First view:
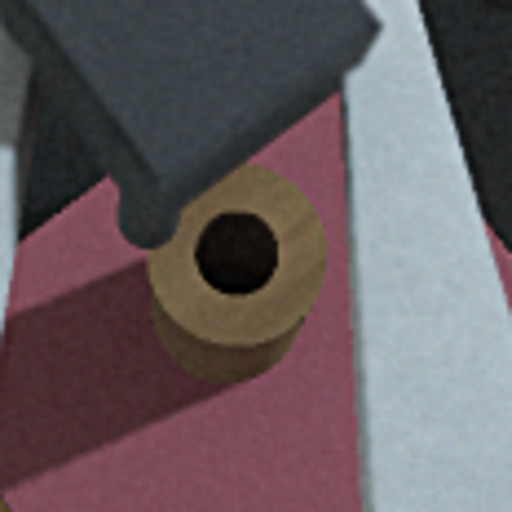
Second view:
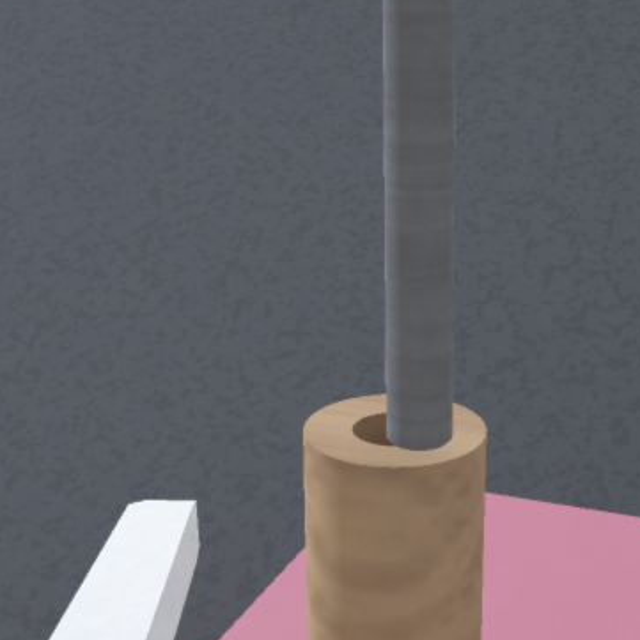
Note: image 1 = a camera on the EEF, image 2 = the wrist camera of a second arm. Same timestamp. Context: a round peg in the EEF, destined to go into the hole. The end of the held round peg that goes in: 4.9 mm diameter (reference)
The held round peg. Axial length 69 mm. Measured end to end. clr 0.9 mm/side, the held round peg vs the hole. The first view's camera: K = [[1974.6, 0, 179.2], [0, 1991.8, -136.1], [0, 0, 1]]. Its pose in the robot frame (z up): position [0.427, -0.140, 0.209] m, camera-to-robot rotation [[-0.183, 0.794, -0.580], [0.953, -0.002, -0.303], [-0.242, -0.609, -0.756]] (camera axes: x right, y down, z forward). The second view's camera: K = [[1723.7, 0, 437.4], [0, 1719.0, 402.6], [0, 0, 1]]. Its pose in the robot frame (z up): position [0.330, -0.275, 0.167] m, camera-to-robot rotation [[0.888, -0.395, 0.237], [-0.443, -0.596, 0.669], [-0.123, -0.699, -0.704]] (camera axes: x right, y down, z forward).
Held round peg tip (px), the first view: (148, 218)
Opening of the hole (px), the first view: (236, 252)
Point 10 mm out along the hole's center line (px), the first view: (240, 233)
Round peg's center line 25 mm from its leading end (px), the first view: (157, 163)
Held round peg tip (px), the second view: (419, 440)
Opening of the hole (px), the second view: (394, 429)
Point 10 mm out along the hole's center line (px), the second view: (395, 309)
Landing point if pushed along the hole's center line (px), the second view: (419, 467)
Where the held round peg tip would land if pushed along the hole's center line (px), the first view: (148, 223)

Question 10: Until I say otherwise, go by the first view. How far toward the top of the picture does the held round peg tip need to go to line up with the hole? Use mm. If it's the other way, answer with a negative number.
-2

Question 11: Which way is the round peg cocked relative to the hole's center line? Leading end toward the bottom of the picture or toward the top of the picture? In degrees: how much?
1° up

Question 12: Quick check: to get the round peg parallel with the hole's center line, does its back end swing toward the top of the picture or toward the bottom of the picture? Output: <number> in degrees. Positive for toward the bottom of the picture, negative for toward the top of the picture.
-1

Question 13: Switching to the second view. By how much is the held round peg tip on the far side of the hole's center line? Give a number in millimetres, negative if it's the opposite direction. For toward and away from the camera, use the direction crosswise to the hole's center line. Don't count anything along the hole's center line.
-7

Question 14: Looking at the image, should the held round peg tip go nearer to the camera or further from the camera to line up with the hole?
Further
